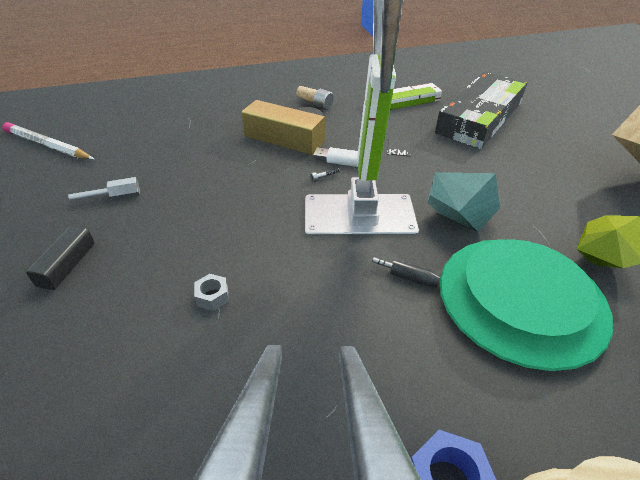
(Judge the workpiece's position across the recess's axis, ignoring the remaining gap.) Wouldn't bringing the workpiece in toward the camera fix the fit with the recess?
No
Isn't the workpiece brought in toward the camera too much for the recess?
Yes
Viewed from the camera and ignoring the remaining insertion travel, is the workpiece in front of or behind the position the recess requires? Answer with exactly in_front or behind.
in_front
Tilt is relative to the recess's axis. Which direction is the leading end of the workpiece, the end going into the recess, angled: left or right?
left
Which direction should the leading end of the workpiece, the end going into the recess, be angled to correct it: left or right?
right
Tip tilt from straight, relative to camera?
9° away from the camera.
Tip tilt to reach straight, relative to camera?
9° toward the camera.
